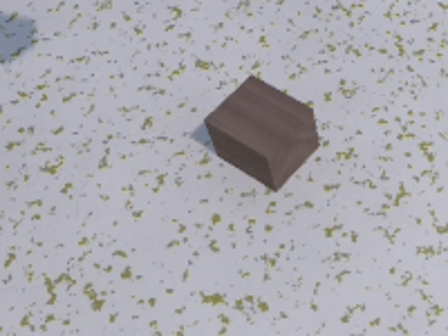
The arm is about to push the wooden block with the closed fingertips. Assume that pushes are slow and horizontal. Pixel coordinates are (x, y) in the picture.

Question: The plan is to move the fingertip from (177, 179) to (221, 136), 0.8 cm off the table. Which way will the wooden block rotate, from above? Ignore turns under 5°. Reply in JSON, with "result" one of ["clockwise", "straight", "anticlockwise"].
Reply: {"result": "clockwise"}
